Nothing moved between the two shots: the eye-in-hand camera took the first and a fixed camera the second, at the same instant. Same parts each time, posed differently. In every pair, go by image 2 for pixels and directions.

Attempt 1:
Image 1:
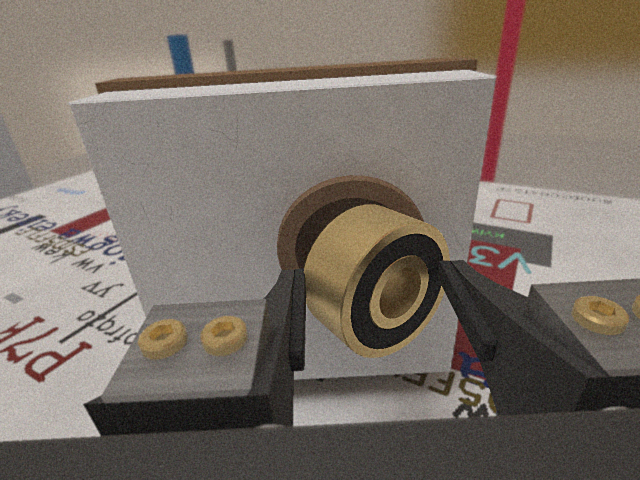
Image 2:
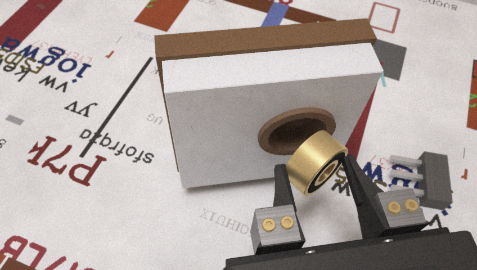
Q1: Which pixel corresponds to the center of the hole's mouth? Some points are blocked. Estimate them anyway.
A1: (297, 135)
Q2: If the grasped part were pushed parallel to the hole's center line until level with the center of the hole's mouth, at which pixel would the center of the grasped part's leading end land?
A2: (298, 131)
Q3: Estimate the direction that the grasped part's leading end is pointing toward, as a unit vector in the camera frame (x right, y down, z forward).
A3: [-0.66, -0.62, 0.43]
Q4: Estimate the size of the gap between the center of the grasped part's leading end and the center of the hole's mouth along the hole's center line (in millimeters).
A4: 14.5 mm

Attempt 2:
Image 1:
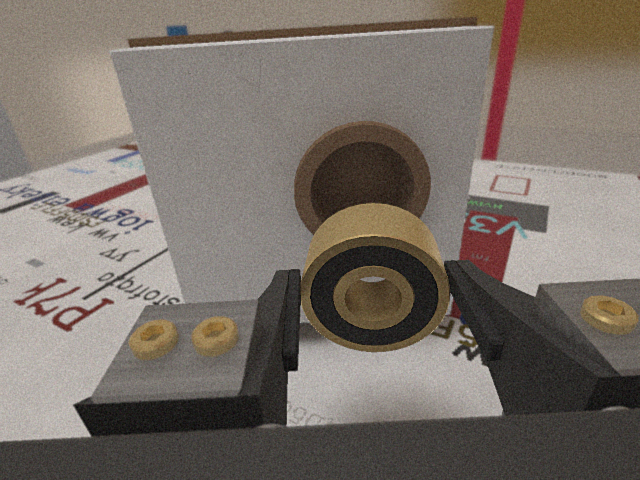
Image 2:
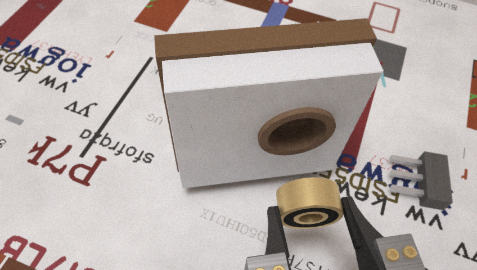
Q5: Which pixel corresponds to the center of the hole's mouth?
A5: (297, 135)
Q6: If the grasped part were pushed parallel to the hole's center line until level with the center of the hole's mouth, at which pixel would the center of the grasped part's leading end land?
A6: (293, 141)
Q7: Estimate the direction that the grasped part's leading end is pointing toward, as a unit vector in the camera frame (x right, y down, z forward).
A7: [-0.03, -0.85, 0.53]
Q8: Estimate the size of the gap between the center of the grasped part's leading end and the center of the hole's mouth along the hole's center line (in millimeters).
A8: 31.2 mm

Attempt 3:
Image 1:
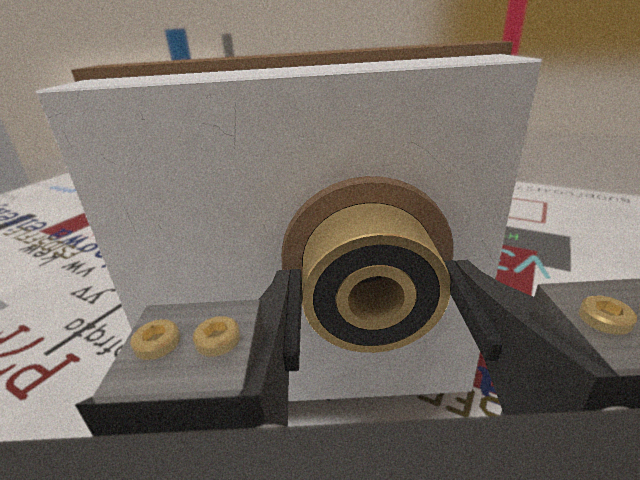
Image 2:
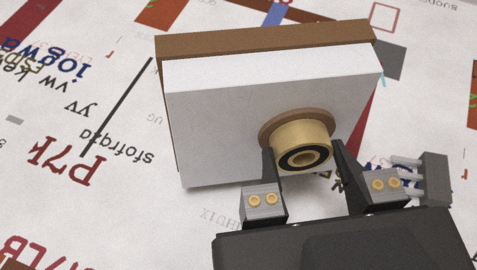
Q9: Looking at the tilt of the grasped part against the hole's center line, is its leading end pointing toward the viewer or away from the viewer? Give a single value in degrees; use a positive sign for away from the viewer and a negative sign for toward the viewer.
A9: 0
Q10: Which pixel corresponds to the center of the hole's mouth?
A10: (297, 135)
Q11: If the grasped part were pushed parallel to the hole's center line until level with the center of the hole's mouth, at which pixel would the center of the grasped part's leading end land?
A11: (297, 135)
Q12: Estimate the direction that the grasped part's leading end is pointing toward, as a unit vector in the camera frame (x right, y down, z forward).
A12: [-0.15, -0.84, 0.52]
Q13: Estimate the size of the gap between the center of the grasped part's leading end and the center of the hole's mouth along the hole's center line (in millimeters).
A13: 0.2 mm

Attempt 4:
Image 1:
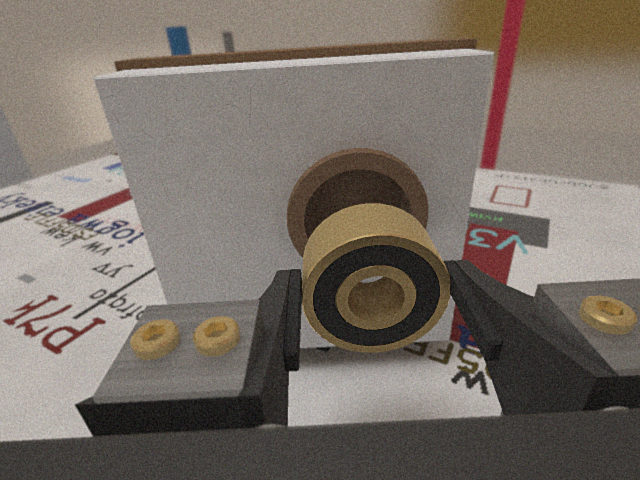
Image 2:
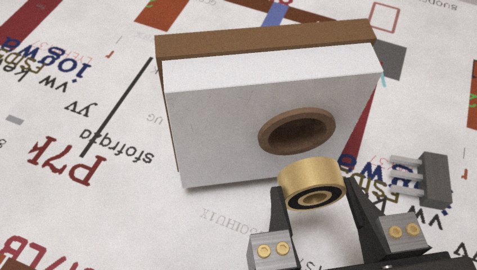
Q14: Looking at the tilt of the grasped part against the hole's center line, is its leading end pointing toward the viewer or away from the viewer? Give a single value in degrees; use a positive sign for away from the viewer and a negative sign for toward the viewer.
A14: 0
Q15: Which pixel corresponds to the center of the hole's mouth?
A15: (297, 135)
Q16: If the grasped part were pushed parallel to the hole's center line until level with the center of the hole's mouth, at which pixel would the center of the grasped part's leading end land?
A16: (297, 135)
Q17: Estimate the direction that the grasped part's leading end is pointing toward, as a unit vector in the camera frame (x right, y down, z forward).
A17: [-0.15, -0.84, 0.52]
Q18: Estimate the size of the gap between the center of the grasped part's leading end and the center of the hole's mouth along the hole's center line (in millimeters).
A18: 23.2 mm

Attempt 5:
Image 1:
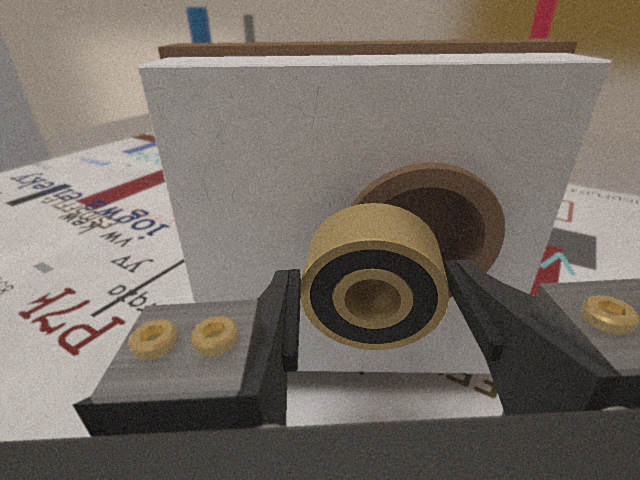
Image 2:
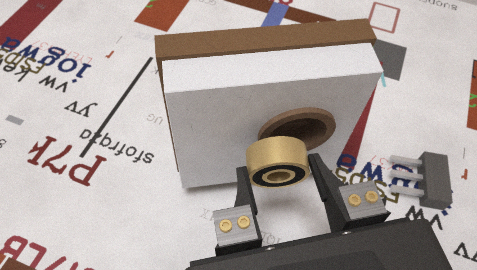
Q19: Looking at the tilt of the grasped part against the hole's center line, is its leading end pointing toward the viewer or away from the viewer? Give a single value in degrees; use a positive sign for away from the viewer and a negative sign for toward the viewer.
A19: -1
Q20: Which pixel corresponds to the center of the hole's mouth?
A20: (297, 135)
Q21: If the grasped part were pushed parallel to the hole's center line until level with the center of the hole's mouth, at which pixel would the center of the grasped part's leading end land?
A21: (272, 138)
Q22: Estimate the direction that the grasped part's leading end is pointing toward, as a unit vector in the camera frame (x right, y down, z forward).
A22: [-0.06, -0.87, 0.49]
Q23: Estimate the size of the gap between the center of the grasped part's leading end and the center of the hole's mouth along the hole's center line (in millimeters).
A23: 8.4 mm
